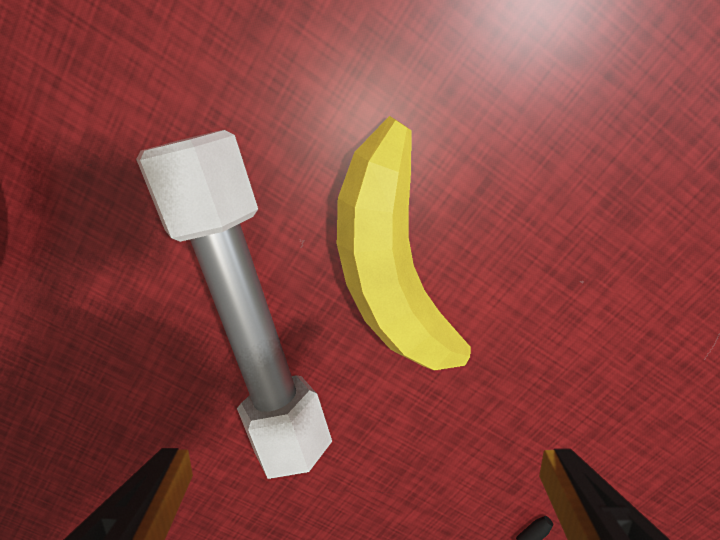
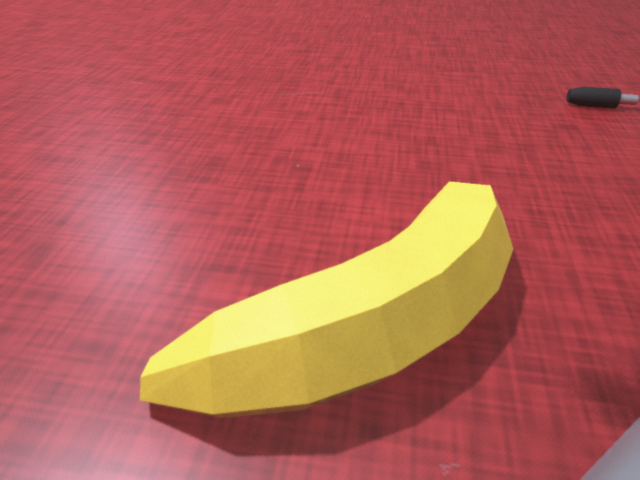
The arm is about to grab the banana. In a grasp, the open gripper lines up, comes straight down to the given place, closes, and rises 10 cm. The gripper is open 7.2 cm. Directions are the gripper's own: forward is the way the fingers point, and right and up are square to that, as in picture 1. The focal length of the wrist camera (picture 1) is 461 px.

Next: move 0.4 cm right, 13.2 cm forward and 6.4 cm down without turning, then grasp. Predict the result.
A finger hits the banana on the way in.
